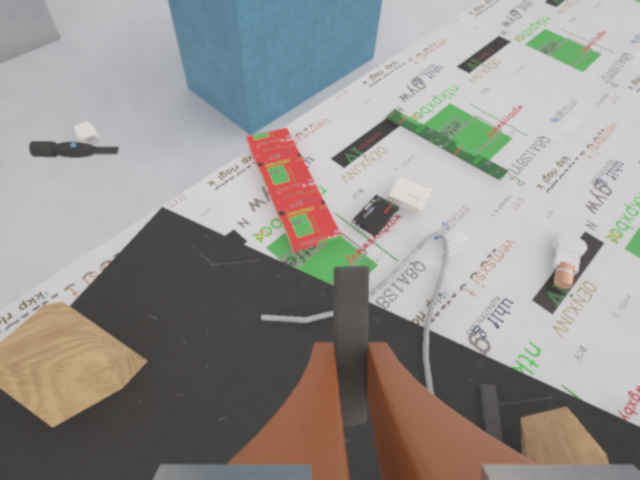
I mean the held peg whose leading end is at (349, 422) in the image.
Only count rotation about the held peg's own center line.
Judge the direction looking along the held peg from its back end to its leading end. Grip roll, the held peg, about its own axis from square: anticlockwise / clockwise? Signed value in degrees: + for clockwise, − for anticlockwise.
-7.8
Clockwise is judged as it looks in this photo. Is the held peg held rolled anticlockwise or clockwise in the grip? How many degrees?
Anticlockwise, 7.8 degrees
